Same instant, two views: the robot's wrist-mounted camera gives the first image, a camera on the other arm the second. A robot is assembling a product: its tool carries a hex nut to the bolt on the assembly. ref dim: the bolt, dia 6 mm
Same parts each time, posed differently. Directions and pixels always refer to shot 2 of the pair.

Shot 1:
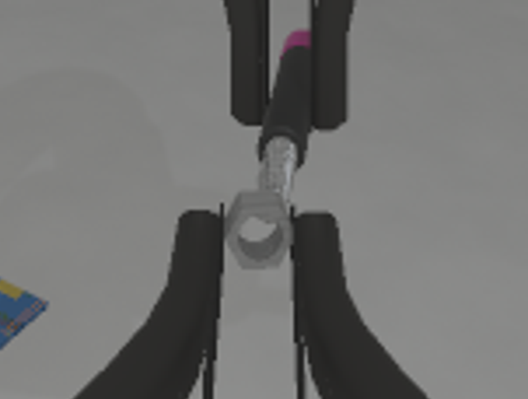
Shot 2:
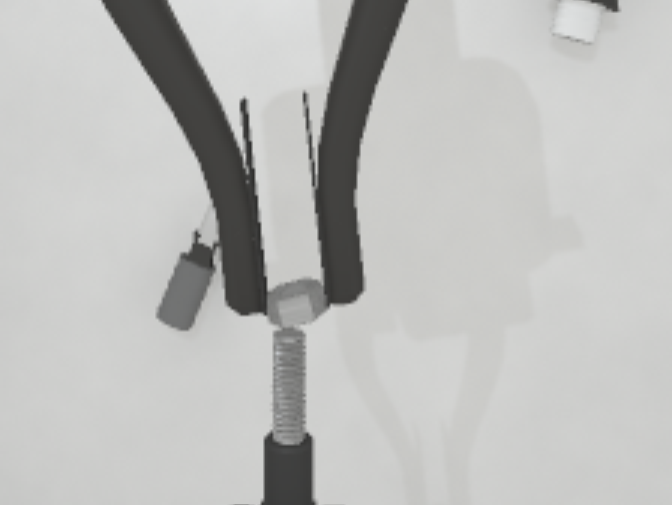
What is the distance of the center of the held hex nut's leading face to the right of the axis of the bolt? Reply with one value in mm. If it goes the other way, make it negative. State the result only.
1.9
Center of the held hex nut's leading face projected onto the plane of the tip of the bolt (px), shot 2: (299, 331)
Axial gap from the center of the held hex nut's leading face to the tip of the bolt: 2.7 mm

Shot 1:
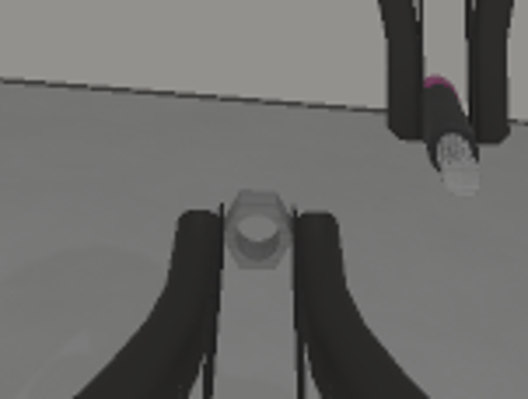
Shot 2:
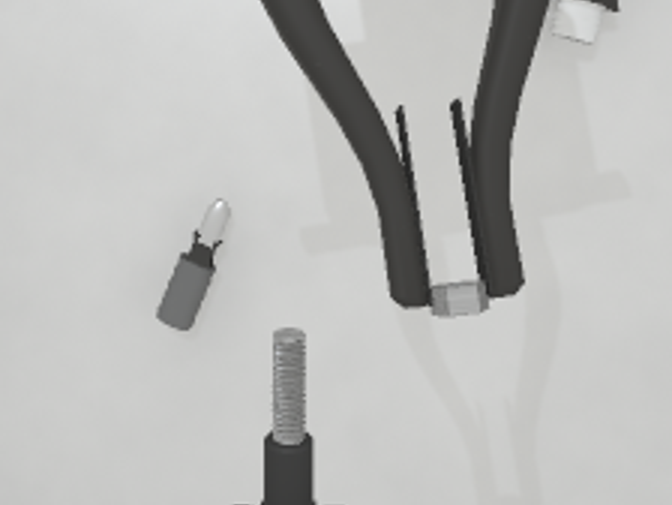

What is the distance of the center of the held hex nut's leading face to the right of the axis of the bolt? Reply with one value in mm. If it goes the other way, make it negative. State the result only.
31.1
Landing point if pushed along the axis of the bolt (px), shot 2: (460, 320)
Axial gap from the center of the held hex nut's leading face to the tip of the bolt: 1.5 mm

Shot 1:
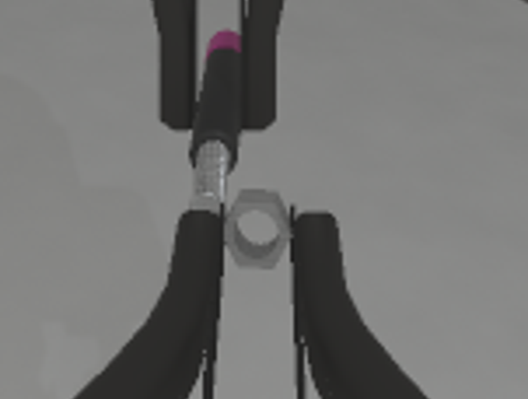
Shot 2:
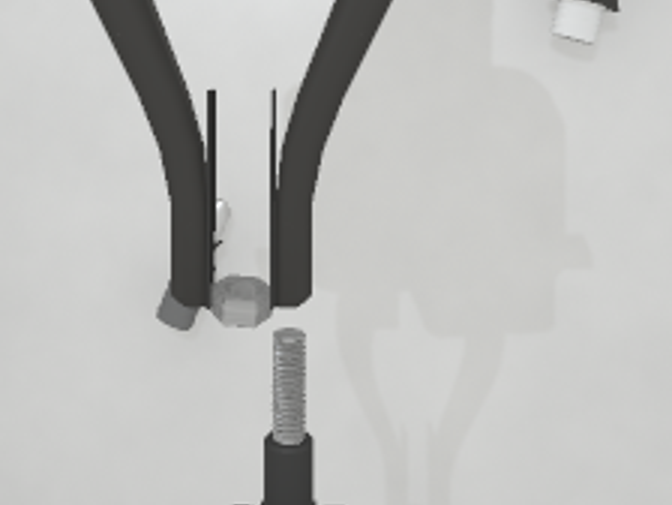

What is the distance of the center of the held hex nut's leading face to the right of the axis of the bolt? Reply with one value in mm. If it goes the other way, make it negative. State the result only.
-8.6
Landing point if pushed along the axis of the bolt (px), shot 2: (240, 334)
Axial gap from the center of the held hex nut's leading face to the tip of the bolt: 3.4 mm

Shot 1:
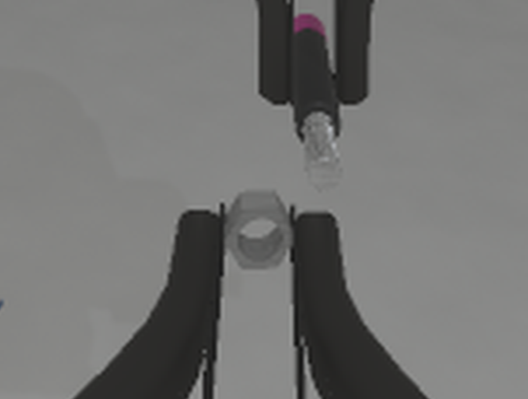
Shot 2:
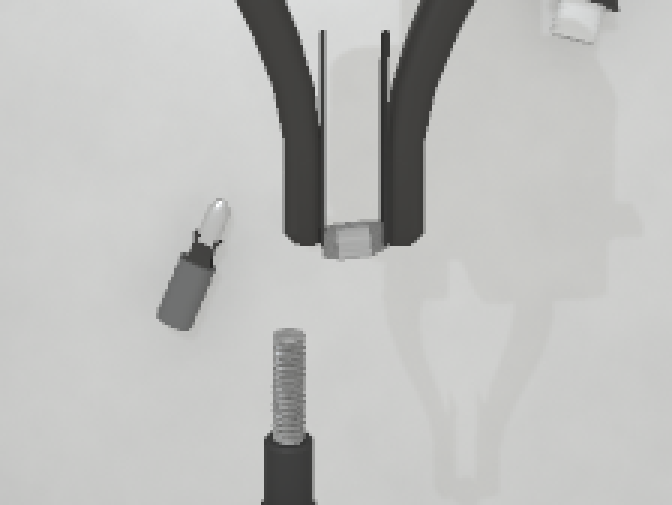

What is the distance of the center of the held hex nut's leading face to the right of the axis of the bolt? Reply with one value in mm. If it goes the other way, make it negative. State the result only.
11.5
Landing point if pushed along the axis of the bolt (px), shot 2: (353, 333)
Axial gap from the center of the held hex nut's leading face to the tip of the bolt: 14.1 mm

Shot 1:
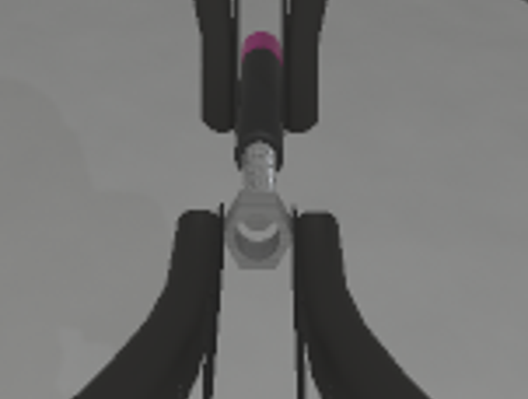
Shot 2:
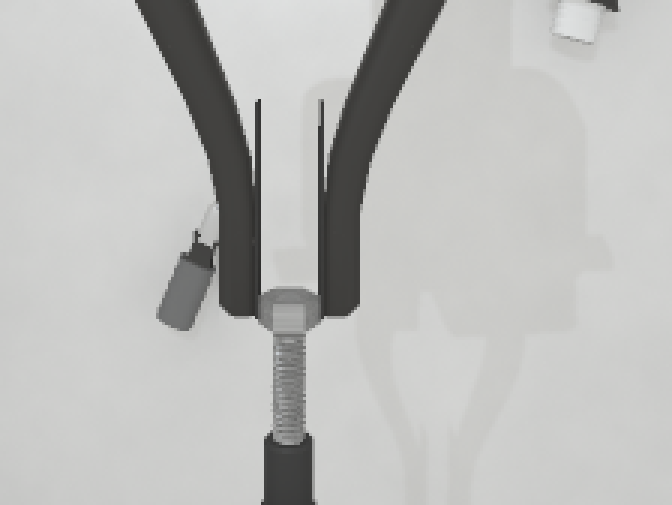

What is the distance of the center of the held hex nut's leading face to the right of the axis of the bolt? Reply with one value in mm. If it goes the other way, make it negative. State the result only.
0.0
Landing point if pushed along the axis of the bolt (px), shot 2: (289, 333)
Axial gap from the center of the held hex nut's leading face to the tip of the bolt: 1.6 mm
